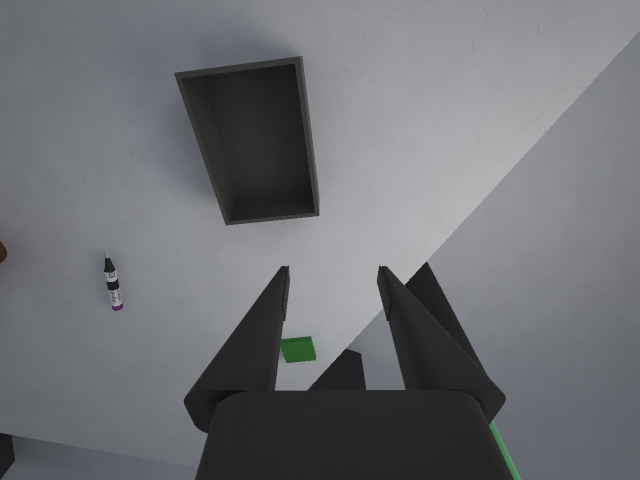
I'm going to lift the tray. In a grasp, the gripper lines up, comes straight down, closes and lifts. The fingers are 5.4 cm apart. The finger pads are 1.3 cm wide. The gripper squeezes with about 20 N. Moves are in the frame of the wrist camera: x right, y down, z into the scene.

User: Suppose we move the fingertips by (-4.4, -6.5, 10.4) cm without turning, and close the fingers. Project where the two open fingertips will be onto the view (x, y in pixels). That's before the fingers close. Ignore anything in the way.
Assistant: (255, 194) and (310, 194)

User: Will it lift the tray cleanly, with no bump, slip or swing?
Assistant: No.
